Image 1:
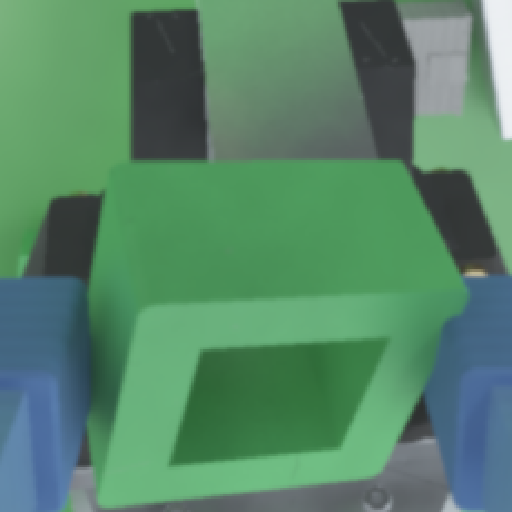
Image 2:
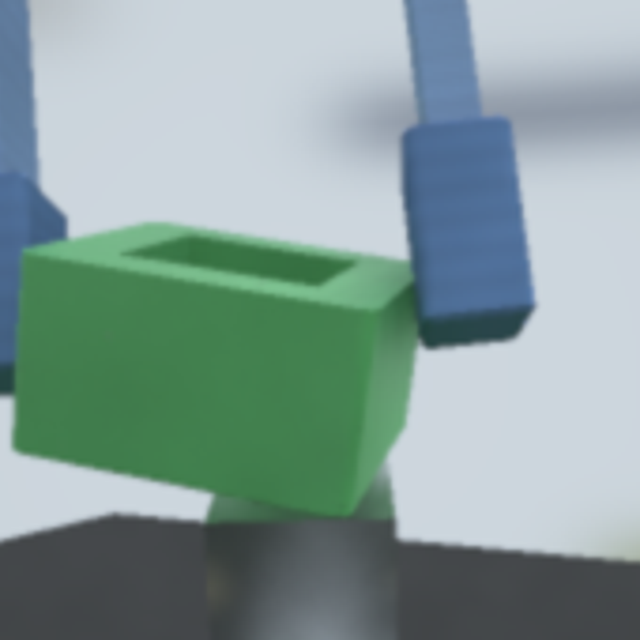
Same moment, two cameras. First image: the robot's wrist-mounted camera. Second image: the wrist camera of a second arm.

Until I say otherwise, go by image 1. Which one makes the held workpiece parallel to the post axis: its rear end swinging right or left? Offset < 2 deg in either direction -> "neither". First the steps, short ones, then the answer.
Leading end at [234, 265]
10 mm back along its center line: [257, 341]
If it were straight, that would be at [242, 343]
The difference has a component of 15.2 px right
At about 10.3 px/mm, that's 15.2 / 10.3 = 1.5 mm
Its rear end leans asin(1.5 / 10) = 9° that way, so its leading end points left
=> Left
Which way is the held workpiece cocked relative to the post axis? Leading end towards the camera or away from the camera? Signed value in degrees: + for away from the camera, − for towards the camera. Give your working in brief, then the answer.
If it were straight, the held workpiece would be seen about 49° from end-on
It's seen about 51° from end-on
Its rear end leans 51 - 49 = 2° away from the camera, so its leading end points towards the camera
=> -2
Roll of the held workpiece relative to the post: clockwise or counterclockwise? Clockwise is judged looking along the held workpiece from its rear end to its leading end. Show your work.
Across its leading end, its midline runs from [91, 271] to [366, 260]
Matched to the post, that would run from [91, 292] to [371, 239]
So it's rolled about 13° clockwise
=> Clockwise
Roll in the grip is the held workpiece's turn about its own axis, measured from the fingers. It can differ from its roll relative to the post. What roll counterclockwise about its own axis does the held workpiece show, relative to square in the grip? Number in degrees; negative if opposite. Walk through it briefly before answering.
Across its leading end, its midline runs from [91, 271] to [366, 260]
Square in the fingers, that would run from [91, 292] to [371, 239]
So it's rolled about 13° clockwise
=> -13
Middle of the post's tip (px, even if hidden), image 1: [295, 222]
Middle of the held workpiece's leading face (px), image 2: [228, 437]
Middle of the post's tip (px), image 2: [303, 487]
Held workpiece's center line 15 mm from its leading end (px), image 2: [244, 282]
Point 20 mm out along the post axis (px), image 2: [296, 281]
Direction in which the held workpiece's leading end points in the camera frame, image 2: [-0.13, 0.96, 0.25]
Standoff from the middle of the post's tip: 5.3 mm
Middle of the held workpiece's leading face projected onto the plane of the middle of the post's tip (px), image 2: [230, 490]
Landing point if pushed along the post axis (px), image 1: [231, 228]
